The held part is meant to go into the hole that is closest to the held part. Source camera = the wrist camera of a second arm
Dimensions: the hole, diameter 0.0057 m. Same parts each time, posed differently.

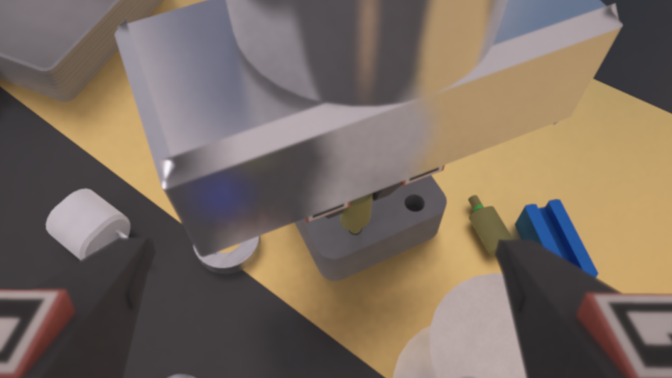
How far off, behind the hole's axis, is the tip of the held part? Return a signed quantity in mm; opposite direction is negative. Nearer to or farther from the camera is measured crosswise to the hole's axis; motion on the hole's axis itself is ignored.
0.0
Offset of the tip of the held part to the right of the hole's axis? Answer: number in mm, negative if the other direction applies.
0.0
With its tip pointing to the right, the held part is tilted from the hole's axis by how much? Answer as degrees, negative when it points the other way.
0
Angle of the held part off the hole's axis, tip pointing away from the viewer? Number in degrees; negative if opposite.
0
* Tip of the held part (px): (355, 229)
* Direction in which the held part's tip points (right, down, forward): [0.04, 0.52, 0.85]

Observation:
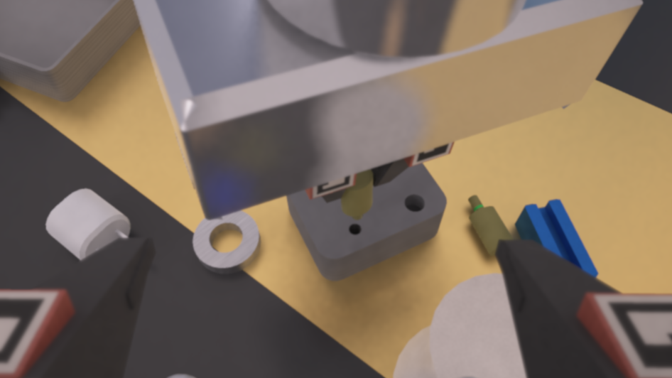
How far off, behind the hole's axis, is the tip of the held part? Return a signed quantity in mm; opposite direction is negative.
3.2
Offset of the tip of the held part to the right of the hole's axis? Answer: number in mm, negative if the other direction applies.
0.7
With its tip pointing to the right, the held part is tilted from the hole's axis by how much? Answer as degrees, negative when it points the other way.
2
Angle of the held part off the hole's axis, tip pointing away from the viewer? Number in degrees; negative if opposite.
1
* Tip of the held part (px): (357, 215)
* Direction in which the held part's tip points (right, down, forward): [0.08, 0.50, 0.86]
